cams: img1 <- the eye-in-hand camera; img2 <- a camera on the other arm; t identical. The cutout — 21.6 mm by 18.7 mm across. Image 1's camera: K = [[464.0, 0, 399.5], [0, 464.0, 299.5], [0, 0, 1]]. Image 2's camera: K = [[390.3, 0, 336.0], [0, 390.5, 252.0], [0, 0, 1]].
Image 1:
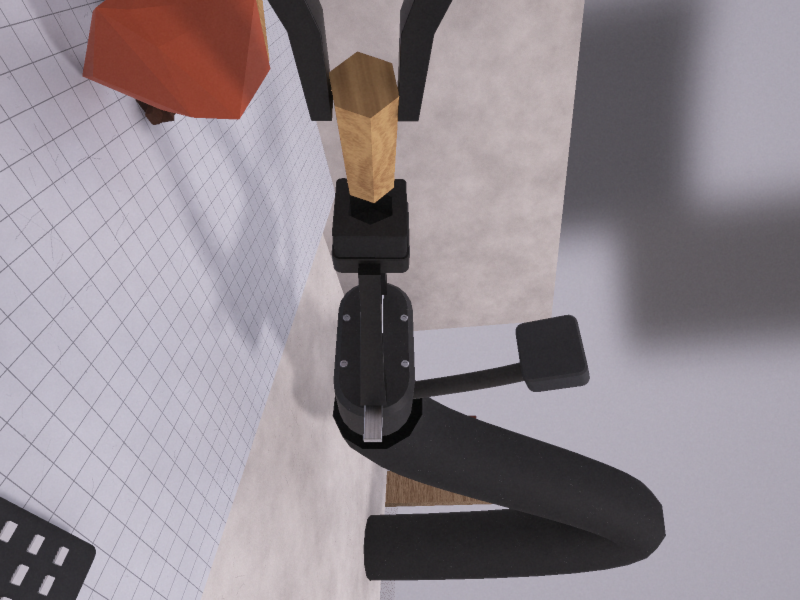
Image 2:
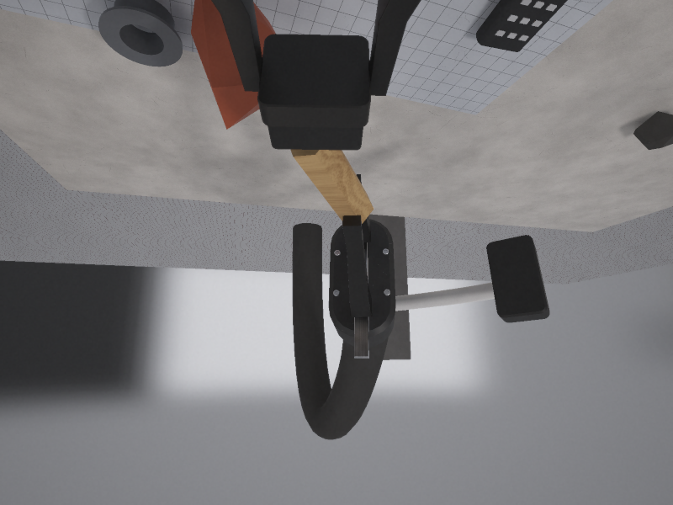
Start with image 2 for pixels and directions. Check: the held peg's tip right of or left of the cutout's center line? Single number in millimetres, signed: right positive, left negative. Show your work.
Leading end at [308, 137], cutout at [317, 118]
Gap along the axis ≈ 11.5 mm
Pushed straight in, it lands at [307, 118]
Its miss has a component of 10.3 px left
Scale that way ≈ 2.5 px/mm
Offset = 10.3 / 2.5 = 4.1 mm
Final answer: -4.1

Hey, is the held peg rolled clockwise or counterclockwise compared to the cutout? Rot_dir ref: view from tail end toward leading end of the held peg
Counterclockwise

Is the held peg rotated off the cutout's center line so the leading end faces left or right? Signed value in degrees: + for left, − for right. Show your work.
Leading end at [308, 137]
50 mm back along its center line: [348, 197]
If it were straight, that would be at [313, 200]
The difference has a component of 34.9 px right
At about 1.85 px/mm, that's 34.9 / 1.85 = 18.9 mm
Its tail end leans asin(18.9 / 50) = 22° that way, so its leading end points left
Final answer: 22

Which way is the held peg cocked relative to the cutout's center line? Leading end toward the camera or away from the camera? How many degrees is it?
Away, 2°
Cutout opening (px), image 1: [370, 206]
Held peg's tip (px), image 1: [369, 179]
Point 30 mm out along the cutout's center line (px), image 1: [368, 150]
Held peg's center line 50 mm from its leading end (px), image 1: [365, 110]
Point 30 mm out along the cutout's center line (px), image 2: [319, 164]
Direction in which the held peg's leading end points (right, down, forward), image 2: [-0.36, -0.39, -0.84]
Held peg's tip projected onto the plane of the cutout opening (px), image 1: [370, 199]
